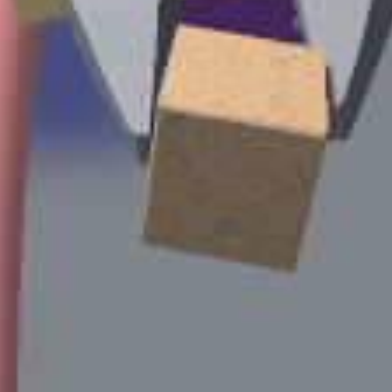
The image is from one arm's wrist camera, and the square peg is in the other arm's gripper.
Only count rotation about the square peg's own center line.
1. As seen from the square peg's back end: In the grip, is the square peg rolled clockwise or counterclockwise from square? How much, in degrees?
18° counterclockwise

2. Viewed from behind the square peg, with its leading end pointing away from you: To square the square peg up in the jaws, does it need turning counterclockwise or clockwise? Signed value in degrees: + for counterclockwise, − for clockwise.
-18

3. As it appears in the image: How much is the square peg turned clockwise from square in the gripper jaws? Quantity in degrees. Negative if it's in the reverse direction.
18
